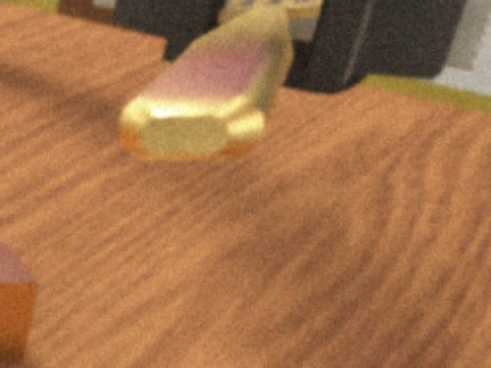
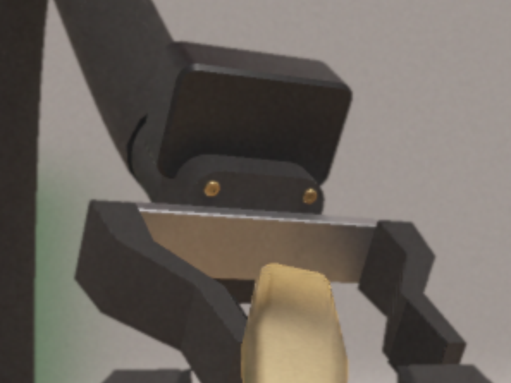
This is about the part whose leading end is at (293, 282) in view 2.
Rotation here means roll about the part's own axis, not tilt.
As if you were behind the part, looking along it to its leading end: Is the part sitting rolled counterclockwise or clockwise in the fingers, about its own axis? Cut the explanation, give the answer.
Clockwise
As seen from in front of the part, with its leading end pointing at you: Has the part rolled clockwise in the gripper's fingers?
No
